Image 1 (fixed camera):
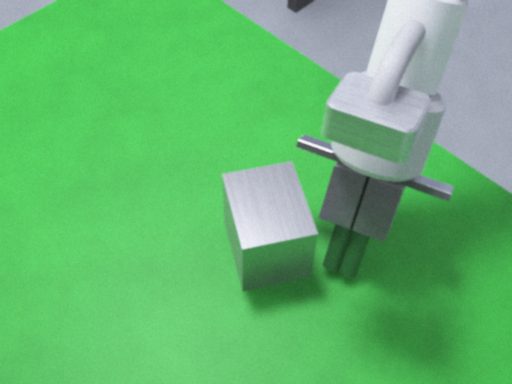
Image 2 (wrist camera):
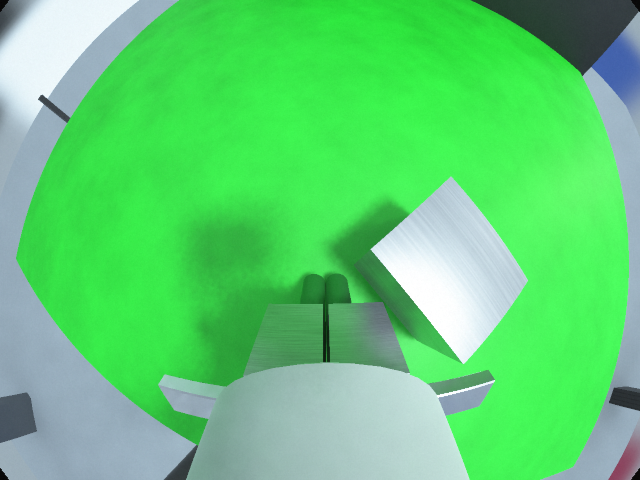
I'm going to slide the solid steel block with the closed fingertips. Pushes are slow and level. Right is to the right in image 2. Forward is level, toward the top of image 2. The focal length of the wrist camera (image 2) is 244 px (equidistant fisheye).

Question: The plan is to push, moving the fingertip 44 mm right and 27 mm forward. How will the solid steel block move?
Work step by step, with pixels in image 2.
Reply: The push goes from [325, 284] to [398, 238].
In image 2, it goes mostly right.
The center of mass is at [434, 273]. Projected to the push's height, it's at [418, 276].
The push's line passes above the center of mass.
Pushing right, above the center of mass, turns it clockwise.
Answer: It slides, and turns clockwise by about 30° (seen from above).
